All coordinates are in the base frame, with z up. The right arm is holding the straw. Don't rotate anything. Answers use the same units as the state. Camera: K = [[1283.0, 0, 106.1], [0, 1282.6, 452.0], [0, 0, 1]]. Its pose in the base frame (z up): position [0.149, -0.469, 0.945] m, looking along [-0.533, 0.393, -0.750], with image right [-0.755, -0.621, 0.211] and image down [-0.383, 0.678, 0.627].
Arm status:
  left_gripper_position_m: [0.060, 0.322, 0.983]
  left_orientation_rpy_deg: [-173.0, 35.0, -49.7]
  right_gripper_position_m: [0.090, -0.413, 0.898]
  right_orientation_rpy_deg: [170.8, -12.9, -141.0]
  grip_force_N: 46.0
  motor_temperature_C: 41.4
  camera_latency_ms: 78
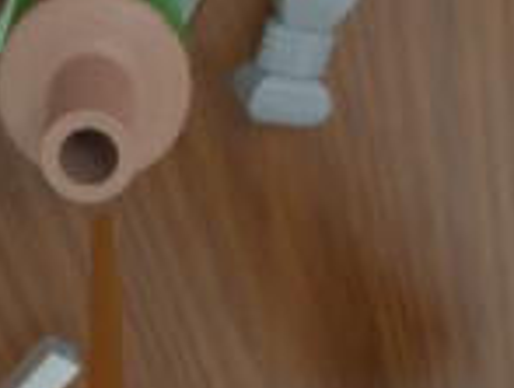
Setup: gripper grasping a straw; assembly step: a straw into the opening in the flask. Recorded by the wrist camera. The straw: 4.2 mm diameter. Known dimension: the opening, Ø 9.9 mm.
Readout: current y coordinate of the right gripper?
-0.413 m
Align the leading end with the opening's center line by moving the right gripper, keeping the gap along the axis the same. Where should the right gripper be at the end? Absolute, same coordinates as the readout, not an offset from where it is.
[0.092, -0.411, 0.897]
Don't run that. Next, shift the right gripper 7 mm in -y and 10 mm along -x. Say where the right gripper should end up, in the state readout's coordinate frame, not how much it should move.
[0.080, -0.420, 0.898]
